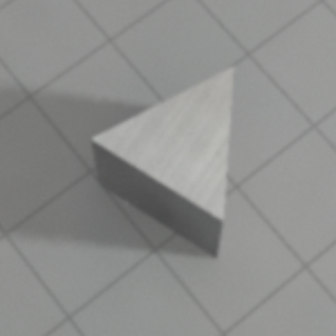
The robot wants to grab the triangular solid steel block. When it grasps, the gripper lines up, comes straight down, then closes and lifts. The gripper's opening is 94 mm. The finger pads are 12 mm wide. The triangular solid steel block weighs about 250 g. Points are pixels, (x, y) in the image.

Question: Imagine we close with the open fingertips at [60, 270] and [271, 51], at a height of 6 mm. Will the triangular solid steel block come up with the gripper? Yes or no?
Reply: Yes
